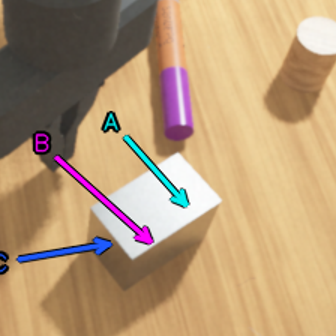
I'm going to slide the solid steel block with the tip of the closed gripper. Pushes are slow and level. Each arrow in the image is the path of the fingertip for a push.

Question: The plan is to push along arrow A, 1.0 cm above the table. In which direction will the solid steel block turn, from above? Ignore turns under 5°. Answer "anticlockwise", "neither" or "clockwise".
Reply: clockwise
